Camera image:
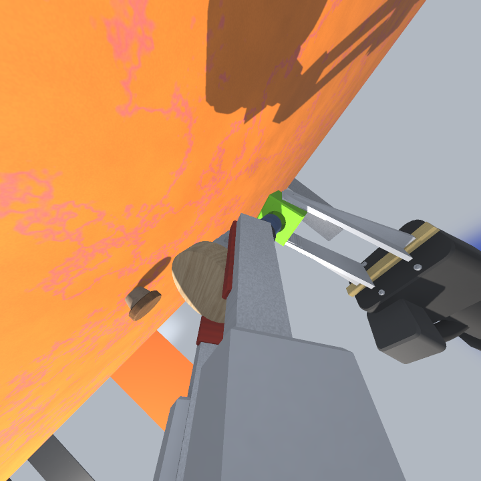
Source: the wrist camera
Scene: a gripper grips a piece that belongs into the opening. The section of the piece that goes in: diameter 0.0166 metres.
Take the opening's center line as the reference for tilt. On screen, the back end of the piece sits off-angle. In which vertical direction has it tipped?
Down
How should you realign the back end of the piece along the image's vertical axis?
Tilt it up
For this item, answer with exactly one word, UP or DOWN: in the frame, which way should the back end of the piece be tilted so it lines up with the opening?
UP
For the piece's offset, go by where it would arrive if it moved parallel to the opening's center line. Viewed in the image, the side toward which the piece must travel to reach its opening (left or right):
Right
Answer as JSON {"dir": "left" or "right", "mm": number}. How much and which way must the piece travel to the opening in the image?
{"dir": "right", "mm": 1.8}
